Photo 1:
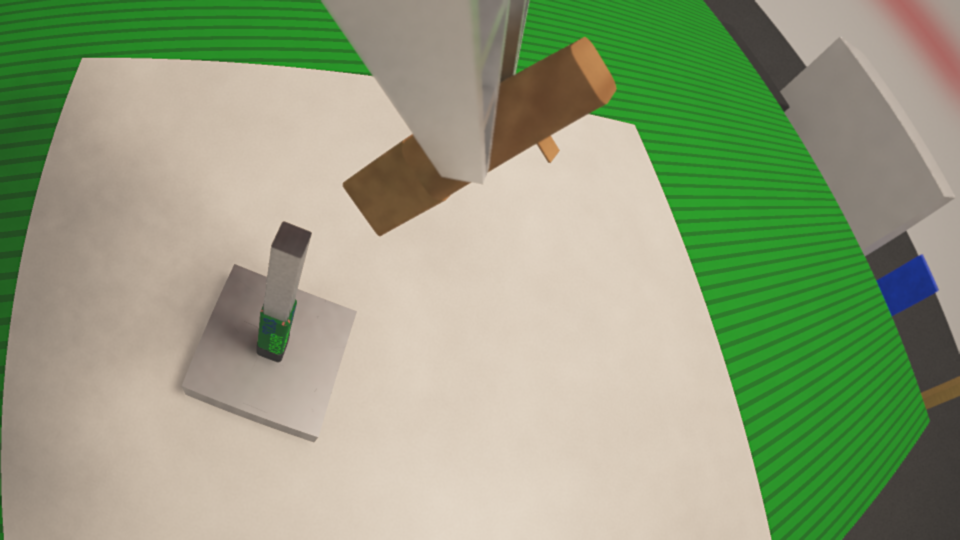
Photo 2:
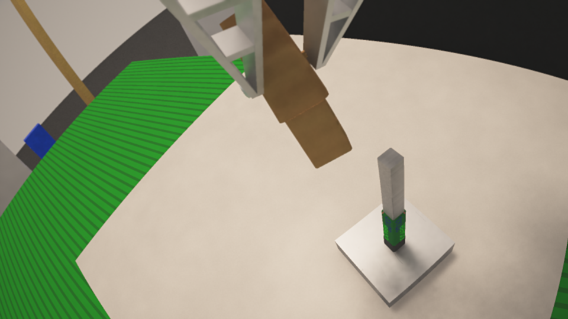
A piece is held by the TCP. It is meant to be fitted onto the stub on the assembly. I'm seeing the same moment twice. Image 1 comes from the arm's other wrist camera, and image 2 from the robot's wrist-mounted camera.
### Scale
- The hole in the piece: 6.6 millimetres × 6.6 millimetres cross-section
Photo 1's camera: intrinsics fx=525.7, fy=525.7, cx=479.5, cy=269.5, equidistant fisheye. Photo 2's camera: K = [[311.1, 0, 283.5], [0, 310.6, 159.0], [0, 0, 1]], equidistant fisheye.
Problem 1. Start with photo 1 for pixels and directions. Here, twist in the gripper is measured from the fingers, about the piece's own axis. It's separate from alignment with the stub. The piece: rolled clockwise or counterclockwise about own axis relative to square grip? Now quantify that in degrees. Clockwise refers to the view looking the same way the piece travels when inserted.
27 degrees clockwise
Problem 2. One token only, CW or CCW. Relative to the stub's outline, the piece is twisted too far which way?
CW
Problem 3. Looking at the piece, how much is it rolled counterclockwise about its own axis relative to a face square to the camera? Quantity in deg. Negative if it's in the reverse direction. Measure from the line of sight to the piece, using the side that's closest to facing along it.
4
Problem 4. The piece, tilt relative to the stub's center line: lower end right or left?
Left
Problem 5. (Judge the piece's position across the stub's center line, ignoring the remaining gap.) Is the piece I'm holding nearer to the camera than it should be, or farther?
It's farther than it should be.
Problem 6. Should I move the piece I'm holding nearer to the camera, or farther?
I should move it nearer.
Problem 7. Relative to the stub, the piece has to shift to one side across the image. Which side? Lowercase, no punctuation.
left
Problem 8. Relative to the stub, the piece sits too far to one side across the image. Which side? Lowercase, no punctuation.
right
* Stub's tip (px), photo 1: (291, 239)
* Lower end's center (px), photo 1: (376, 197)
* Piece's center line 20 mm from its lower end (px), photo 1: (449, 152)
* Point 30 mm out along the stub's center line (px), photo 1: (315, 135)
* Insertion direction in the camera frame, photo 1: [-0.40, 0.45, 0.80]
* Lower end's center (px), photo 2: (331, 151)
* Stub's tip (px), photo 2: (390, 158)
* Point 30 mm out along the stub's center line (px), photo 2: (382, 80)
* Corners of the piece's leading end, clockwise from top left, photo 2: (313, 151), (346, 133), (353, 150), (315, 170)
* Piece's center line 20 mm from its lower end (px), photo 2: (298, 97)
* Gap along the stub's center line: 4.7 mm
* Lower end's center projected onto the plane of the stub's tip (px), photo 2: (334, 160)
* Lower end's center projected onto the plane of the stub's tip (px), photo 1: (370, 210)
